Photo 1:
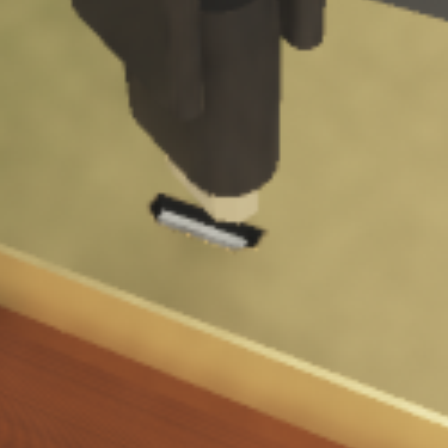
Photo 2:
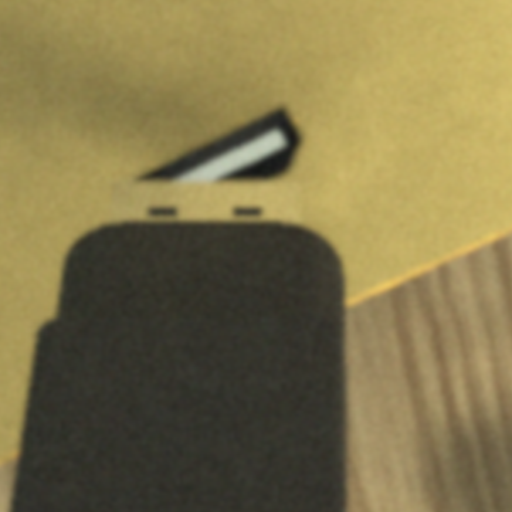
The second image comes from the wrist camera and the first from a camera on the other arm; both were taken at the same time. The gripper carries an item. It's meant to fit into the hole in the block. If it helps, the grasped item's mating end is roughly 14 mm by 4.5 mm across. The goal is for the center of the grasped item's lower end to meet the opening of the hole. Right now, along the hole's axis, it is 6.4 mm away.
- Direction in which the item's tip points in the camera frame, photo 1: [0.10, 0.49, 0.86]
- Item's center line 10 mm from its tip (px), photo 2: (203, 282)
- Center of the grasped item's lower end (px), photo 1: (206, 183)
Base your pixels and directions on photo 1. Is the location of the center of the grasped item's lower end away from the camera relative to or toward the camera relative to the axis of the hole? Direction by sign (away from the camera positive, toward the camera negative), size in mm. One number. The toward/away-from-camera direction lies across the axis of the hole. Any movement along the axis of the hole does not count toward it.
0
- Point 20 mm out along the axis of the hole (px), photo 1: (213, 87)
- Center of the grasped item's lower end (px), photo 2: (208, 204)
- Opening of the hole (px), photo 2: (218, 171)
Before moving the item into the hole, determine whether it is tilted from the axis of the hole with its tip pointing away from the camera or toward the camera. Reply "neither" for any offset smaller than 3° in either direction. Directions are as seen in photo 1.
Away
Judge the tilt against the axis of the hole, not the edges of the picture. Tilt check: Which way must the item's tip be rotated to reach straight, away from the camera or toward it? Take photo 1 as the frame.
The tip must be rotated 11° toward the camera.
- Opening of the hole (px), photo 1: (203, 223)
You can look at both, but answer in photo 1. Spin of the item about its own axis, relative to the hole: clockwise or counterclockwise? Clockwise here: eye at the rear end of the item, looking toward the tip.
Clockwise
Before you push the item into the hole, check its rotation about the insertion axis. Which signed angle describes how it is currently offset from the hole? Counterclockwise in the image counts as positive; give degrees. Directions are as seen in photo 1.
-29°
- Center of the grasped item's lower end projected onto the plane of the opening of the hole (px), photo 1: (203, 223)
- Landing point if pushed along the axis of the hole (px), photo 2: (219, 171)
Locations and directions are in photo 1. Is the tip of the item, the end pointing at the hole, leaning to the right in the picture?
Yes
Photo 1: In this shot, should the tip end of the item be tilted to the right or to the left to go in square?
It should be tilted to the left.
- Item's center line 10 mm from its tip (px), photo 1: (202, 126)
